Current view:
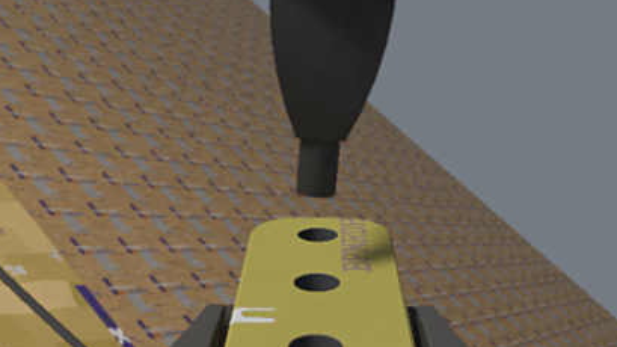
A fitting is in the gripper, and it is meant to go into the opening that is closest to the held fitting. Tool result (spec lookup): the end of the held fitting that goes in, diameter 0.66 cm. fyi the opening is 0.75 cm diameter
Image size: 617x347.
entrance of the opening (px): [316, 282]
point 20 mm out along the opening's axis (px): [317, 163]
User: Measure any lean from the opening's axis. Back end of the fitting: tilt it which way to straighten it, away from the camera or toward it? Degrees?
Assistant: Toward the camera, 6.6°
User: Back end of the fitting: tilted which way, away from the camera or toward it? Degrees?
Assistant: Away from the camera, 6.6°
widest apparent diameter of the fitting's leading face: 40 px
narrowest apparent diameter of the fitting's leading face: 8 px
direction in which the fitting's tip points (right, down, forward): [-0.09, 0.94, 0.33]
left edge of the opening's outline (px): [294, 282]
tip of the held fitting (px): [315, 193]
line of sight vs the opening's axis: 66.2°
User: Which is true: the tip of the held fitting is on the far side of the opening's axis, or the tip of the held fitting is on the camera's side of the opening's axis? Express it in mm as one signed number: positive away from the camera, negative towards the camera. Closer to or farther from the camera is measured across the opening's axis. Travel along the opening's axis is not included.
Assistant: 6.2
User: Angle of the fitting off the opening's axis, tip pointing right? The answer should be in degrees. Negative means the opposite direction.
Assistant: -4.4
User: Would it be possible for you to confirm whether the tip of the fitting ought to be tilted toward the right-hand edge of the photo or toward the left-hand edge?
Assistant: It ought to be tilted toward the right-hand edge.
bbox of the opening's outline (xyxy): [294, 273, 339, 291]
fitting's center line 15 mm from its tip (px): [323, 100]
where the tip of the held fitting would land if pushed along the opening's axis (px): [315, 267]
